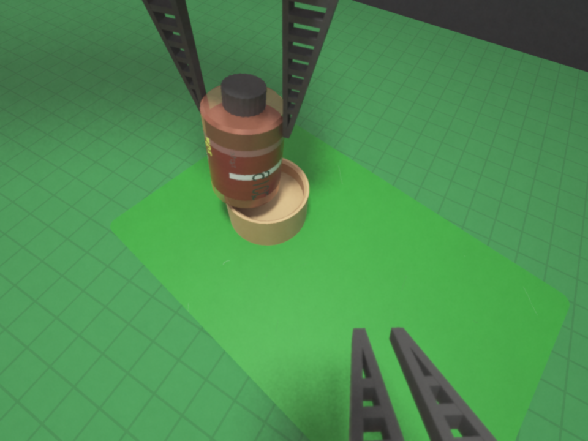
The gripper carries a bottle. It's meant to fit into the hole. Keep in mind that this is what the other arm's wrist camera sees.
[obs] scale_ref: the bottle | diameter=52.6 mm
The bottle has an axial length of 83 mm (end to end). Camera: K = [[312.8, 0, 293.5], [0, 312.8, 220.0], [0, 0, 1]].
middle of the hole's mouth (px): (266, 187)
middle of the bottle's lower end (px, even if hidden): (246, 183)
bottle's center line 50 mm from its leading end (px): (245, 132)
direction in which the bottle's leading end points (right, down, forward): [-0.11, 0.58, 0.80]
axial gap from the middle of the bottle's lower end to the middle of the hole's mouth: 3.9 mm
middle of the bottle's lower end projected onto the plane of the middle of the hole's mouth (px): (246, 186)
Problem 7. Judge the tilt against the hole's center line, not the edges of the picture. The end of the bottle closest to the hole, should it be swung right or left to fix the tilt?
It should be swung right.
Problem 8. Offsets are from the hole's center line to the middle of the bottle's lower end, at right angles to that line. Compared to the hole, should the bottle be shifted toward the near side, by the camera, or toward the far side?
Toward the near side, 2.6 mm.
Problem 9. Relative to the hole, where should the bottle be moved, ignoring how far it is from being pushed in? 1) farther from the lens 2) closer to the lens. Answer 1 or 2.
2
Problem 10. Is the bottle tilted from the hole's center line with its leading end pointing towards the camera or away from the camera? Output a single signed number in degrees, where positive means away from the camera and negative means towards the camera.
-4
